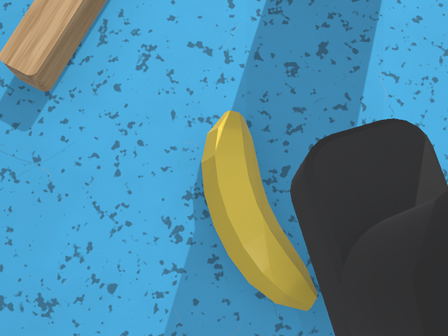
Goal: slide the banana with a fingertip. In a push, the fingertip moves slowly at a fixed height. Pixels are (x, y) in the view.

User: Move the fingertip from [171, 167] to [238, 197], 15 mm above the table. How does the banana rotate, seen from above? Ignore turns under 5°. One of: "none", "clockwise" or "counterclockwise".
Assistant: clockwise
